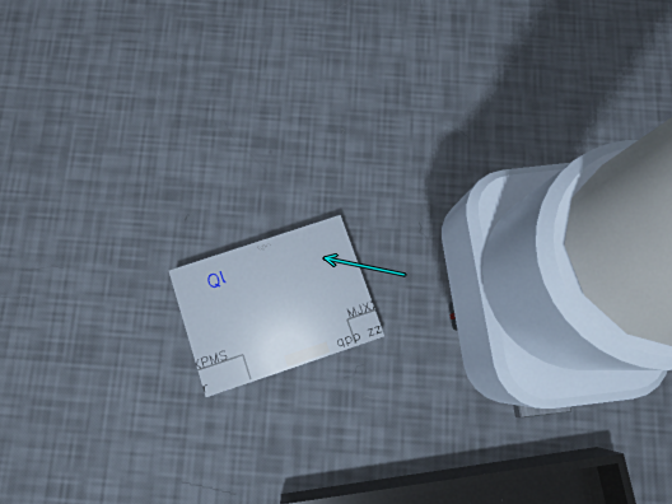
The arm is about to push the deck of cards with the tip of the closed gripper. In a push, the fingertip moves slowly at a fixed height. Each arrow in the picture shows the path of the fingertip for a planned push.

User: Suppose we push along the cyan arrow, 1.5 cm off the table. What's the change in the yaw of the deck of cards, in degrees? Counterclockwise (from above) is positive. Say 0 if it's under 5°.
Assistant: 11
